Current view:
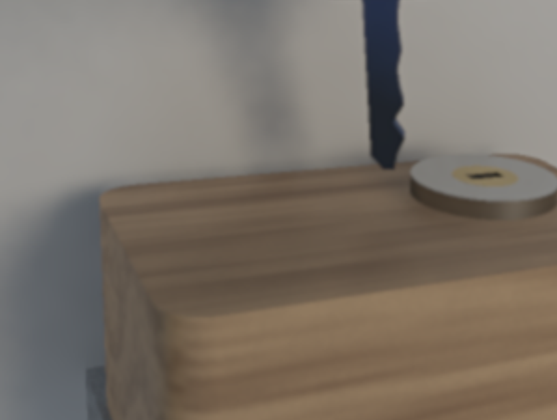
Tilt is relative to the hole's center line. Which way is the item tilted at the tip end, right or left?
Right
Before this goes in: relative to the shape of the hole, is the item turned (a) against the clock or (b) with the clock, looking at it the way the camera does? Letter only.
b
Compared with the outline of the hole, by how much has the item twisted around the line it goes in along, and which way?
Clockwise, 25°.
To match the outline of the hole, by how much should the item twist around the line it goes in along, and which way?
Anticlockwise, 25°.
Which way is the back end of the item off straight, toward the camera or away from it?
Toward the camera, by 18°.
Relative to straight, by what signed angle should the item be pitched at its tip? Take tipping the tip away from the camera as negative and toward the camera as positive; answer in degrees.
+18°
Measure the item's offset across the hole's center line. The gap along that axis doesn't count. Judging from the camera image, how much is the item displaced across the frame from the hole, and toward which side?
17.0 mm toward the left
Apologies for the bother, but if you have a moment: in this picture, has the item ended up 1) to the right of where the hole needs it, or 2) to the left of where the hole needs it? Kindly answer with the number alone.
2
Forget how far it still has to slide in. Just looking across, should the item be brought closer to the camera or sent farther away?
farther away
